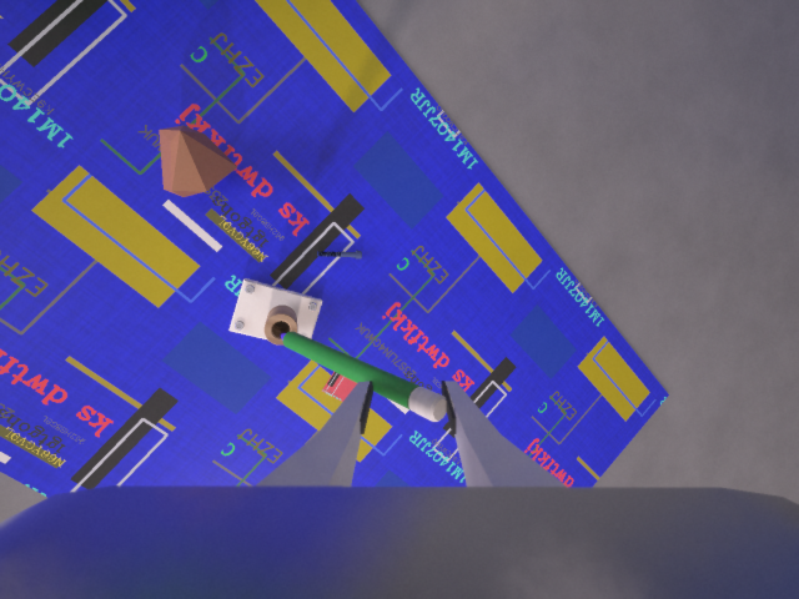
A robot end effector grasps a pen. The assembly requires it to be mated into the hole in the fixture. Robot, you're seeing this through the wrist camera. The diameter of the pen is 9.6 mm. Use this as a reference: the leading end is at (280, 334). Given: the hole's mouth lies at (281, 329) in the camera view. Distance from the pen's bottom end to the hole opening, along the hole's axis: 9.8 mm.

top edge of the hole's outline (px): (280, 321)
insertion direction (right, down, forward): [-0.27, -0.15, 0.95]
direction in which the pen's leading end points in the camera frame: [-0.68, -0.15, 0.72]
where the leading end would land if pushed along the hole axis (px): (281, 331)
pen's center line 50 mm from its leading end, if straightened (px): (278, 359)

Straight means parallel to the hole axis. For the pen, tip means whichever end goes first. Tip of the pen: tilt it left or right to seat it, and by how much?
Right by 27°

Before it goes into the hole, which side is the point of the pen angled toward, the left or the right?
It's angled toward the left.

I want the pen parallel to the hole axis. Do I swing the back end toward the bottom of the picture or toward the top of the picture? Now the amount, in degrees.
up, 2 degrees

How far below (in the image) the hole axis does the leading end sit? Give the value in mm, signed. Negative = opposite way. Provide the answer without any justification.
0.8

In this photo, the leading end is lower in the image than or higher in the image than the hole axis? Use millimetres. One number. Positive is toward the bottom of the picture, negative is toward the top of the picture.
0.8
